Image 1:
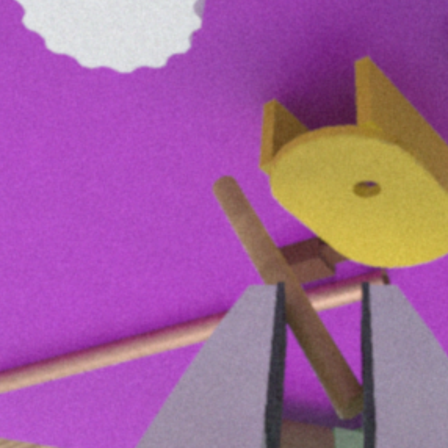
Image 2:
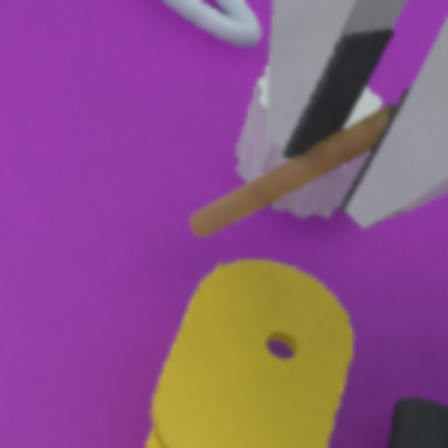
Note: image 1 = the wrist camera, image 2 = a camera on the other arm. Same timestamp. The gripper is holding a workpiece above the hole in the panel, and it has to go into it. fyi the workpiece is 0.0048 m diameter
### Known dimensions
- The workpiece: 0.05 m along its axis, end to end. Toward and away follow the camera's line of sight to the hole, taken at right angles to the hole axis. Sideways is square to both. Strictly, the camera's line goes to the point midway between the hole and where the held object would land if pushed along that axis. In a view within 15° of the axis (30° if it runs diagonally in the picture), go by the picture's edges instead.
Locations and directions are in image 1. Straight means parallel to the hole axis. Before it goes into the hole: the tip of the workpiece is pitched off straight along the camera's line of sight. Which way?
Away from the lens
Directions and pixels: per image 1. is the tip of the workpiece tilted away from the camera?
yes
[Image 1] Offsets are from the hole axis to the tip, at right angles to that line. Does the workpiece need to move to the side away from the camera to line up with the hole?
Yes
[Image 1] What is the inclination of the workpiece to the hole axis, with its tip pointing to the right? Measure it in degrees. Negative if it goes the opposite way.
-27
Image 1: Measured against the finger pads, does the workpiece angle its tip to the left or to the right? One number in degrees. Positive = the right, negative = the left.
-29
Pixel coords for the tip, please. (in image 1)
(223, 184)
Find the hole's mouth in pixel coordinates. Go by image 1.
(366, 189)
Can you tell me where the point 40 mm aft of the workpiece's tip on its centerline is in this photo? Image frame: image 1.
(322, 352)
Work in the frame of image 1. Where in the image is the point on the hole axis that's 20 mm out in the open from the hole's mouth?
(371, 286)
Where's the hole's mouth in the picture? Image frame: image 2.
(282, 345)
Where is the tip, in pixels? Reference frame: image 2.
(199, 225)
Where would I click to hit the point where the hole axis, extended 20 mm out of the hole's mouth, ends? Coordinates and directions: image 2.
(316, 270)
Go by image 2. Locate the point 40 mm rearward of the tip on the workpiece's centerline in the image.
(352, 142)
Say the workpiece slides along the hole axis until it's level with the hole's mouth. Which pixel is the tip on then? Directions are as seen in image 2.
(197, 229)
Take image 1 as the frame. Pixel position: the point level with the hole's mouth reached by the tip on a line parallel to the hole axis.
(223, 179)
